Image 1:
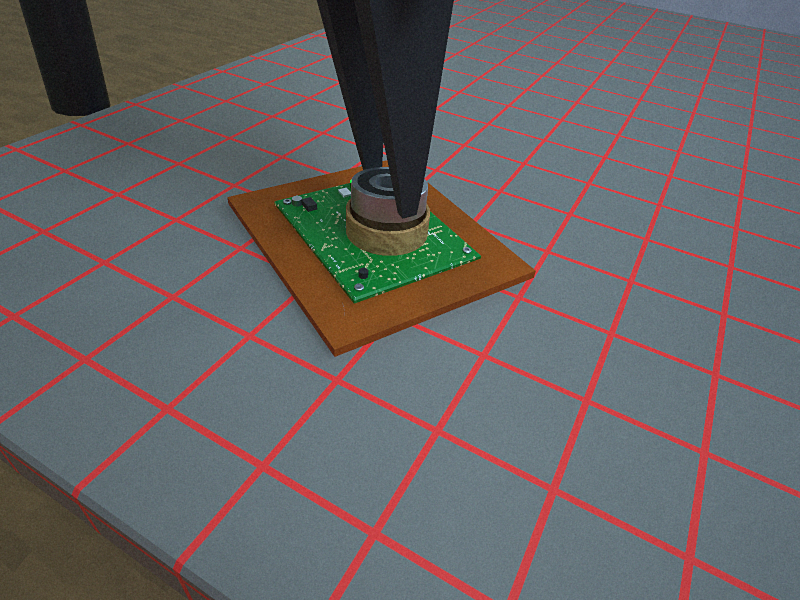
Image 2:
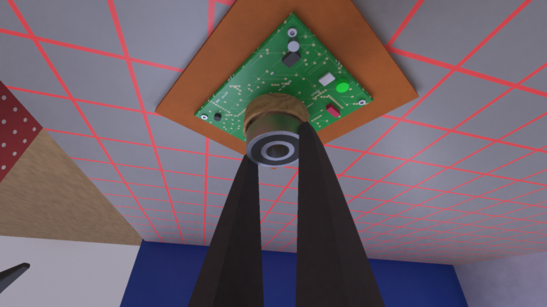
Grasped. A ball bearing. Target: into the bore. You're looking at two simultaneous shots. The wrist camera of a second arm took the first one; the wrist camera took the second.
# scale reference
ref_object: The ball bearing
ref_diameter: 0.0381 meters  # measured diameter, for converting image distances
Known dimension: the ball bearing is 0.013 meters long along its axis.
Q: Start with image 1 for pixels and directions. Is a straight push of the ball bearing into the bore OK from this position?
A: No. Tilt the ball bearing's rear end 5.8° toward the camera, pivoting on its leading end. Then push it straight in.
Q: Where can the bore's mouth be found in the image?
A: (388, 208)
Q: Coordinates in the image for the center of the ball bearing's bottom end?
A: (388, 205)
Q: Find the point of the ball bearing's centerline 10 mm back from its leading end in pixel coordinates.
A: (389, 186)
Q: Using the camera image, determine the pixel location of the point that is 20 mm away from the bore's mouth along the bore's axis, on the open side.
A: (390, 173)
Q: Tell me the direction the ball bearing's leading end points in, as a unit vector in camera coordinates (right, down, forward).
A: [-0.07, 0.81, 0.59]
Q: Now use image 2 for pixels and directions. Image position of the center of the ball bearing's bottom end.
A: (276, 135)
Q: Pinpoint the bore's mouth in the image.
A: (276, 132)
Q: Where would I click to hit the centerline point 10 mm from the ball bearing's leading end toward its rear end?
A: (277, 147)
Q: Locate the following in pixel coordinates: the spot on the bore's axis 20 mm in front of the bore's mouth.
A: (275, 159)
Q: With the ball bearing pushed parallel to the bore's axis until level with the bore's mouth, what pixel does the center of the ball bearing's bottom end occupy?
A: (276, 132)
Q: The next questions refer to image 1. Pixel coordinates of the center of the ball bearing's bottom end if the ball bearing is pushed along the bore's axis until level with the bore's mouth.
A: (388, 208)
